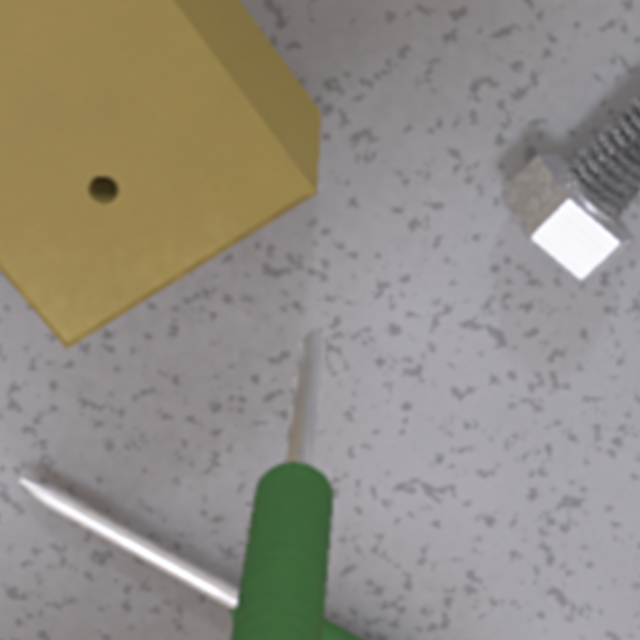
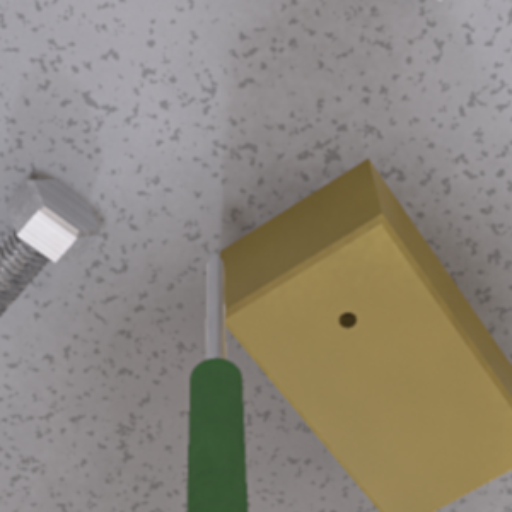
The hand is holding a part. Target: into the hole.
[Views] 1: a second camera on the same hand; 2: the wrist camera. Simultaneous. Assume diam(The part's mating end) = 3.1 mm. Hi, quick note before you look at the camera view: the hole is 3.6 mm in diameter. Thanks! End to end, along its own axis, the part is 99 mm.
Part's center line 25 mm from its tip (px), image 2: [215, 328]
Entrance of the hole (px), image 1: [103, 189]

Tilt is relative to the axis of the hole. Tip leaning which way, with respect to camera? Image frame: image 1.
Away from the camera.

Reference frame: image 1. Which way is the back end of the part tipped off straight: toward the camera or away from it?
The back end is tipped toward the camera.
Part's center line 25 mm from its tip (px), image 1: [302, 429]
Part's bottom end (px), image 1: [314, 329]
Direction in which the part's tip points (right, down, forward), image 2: [-0.09, -0.50, 0.86]
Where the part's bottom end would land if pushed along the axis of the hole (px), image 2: [215, 243]

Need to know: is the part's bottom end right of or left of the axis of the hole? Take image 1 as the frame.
Right
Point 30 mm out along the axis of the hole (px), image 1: [64, 305]
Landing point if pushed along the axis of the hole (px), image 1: [315, 316]

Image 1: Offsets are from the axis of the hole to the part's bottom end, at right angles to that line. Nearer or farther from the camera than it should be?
farther

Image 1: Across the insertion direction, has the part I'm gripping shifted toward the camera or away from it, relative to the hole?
It has shifted away from the camera.
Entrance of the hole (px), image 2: [347, 320]

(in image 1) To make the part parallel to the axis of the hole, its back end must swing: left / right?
Right

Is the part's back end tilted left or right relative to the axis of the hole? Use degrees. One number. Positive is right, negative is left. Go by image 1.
-2
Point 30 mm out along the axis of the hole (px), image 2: [361, 410]
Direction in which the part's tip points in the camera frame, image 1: [0.00, -0.37, 0.93]
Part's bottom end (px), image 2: [215, 252]
